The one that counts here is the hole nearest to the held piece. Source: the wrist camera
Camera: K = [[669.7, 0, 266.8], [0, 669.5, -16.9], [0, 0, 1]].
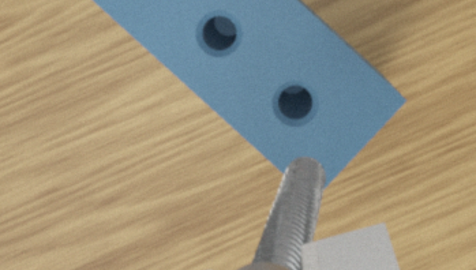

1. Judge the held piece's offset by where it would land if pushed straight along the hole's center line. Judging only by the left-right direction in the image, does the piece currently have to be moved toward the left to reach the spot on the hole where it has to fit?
Yes

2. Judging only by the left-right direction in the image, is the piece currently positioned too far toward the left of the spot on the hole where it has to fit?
No

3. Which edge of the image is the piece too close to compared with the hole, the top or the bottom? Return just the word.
bottom

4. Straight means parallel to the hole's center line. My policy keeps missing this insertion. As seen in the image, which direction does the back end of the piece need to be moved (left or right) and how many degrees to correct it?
Right, 8 degrees

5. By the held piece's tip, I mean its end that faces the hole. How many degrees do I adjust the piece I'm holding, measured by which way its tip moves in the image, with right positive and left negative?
-8°

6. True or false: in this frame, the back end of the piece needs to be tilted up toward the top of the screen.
True

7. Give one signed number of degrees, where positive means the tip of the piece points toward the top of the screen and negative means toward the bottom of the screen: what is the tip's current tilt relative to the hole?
3
